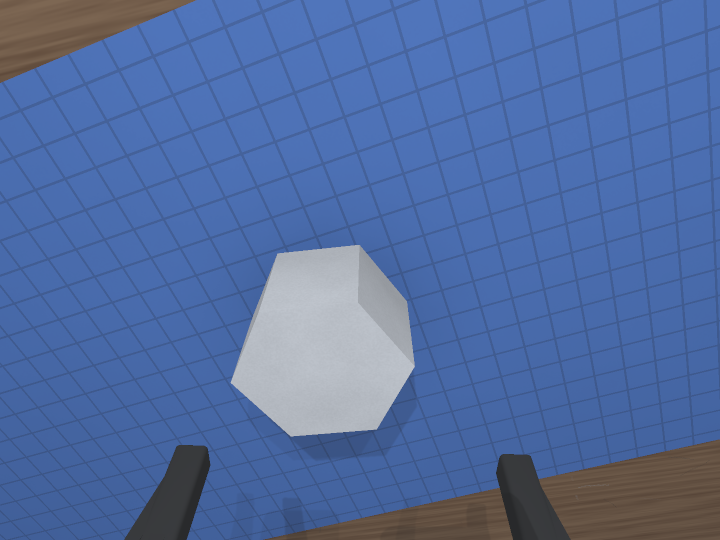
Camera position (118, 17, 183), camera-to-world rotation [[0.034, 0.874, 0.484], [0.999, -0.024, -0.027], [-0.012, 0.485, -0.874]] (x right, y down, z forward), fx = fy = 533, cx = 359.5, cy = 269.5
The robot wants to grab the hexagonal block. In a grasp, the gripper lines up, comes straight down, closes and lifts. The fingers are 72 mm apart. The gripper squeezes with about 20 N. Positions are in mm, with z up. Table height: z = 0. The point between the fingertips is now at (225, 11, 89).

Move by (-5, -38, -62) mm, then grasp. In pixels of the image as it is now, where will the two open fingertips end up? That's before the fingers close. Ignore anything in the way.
(144, 306) and (351, 312)

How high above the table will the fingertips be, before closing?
27 mm

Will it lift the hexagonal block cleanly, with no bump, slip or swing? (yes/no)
no

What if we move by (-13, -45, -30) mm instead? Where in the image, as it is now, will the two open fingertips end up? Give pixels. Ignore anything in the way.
(76, 344) and (324, 351)

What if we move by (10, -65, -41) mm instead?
(50, 381) and (268, 388)

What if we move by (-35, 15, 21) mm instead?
(231, 408) and (623, 419)

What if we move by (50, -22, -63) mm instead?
(216, 420) and (396, 425)

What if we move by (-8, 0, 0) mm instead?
(204, 432) and (500, 441)

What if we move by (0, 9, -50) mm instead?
(274, 336) and (491, 343)

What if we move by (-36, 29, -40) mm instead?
(327, 252) and (582, 259)

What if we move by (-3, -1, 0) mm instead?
(201, 445) and (492, 454)
